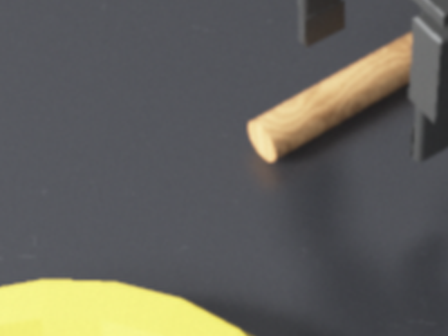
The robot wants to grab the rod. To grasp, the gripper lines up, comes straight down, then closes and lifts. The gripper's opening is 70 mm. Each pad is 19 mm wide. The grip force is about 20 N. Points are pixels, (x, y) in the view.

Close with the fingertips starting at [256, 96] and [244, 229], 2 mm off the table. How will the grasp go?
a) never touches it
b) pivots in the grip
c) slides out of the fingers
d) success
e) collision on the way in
c
